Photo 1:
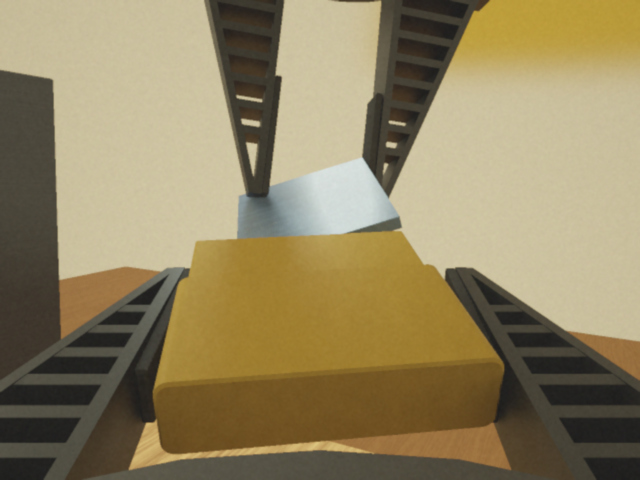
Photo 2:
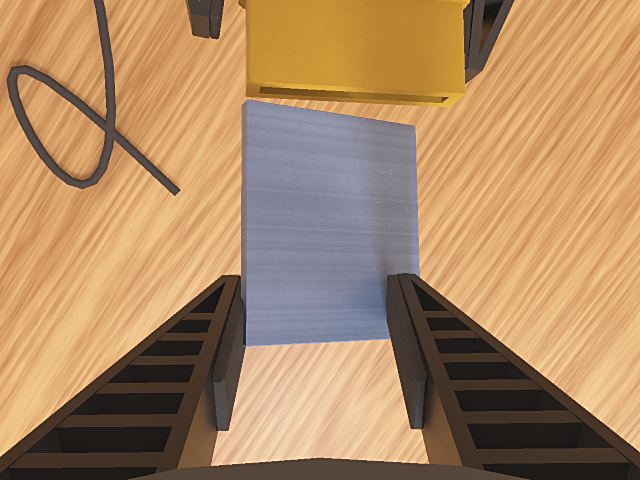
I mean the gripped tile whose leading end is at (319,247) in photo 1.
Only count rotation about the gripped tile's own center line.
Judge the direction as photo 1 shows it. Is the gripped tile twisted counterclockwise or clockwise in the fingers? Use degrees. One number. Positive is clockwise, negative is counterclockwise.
-26
